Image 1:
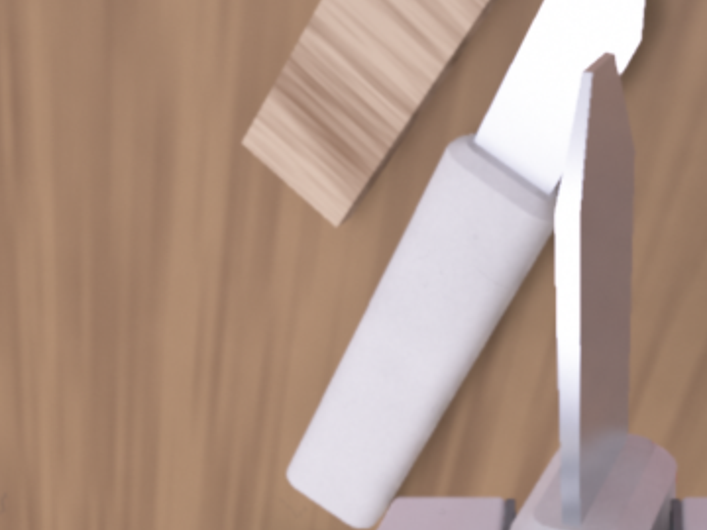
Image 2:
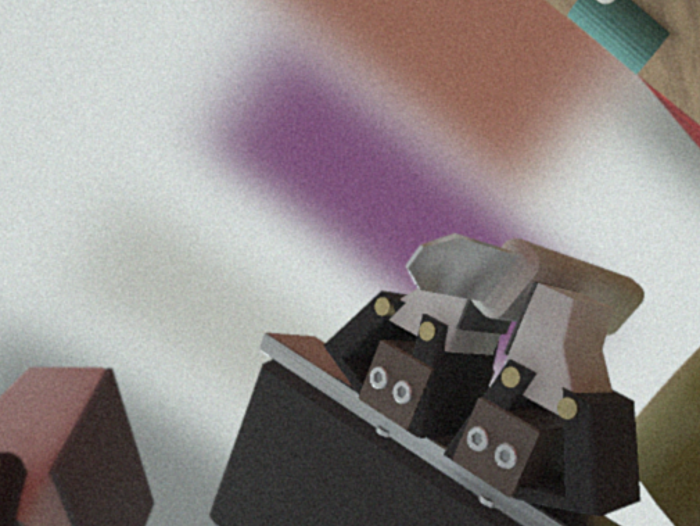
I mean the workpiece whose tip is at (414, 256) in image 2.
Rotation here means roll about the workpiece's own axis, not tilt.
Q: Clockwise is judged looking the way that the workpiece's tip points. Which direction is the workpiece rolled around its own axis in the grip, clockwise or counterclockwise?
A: counterclockwise
